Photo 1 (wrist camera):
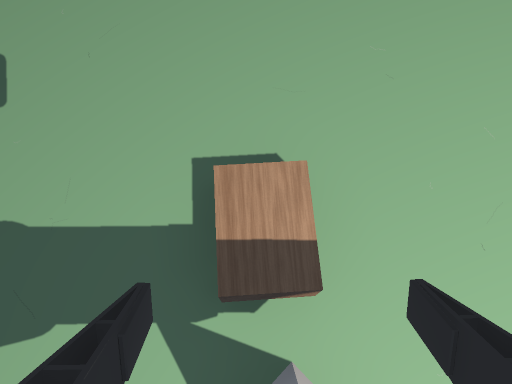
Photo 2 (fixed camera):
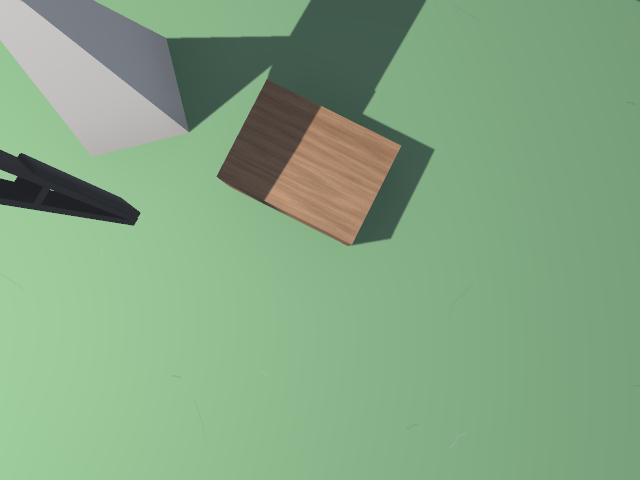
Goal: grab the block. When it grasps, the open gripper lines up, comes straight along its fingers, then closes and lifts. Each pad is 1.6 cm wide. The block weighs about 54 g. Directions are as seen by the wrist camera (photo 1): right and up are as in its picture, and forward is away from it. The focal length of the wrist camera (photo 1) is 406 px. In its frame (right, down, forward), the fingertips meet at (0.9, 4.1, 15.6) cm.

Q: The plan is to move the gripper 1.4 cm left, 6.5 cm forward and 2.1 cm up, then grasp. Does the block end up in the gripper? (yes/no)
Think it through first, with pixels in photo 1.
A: Open fingertips: (156, 230) and (336, 228)
Their height above the table: 1.1 cm
Way in: clear.
The fingers overlap it by 2.4 cm from their tips.
Width at the pads: 5.0 cm
Once gripped, the pads press on it head-on.
Weight: about 54 g
Center of mass: (264, 231)
The pads can hold that.
Answer: yes

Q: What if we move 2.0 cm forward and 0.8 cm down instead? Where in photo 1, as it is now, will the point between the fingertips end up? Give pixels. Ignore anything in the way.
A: (277, 306)

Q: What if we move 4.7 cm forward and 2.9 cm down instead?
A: (274, 333)

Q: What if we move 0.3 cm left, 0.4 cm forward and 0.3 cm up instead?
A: (272, 289)

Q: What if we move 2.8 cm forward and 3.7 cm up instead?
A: (276, 201)

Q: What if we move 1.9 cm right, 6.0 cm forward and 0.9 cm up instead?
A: (310, 253)

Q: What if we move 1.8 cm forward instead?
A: (277, 287)

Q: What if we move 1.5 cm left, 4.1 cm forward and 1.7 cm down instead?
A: (243, 312)
